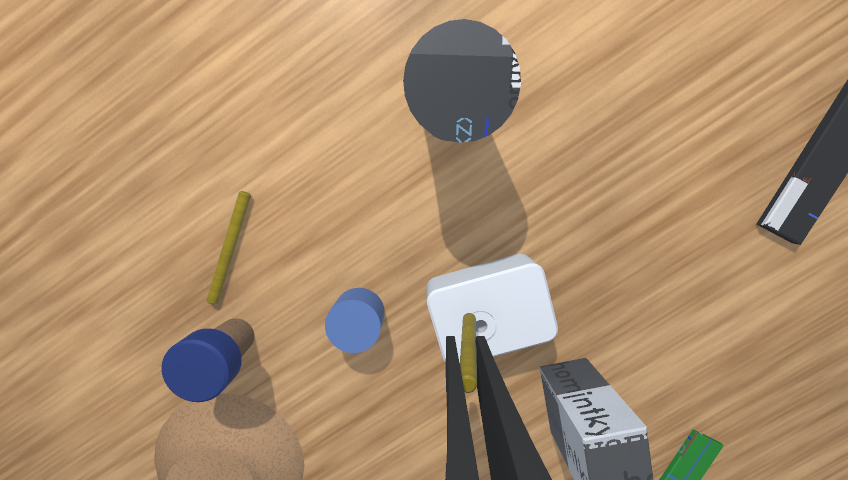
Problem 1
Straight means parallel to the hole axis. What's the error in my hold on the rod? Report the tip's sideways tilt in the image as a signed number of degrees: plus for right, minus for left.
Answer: 6°

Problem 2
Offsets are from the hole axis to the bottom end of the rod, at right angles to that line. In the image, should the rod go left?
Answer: No

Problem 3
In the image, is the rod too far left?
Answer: Yes

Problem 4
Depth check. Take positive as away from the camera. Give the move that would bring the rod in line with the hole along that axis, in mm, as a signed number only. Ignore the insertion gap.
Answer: +5.3

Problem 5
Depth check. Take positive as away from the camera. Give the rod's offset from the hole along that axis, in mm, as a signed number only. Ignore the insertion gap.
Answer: -5.3
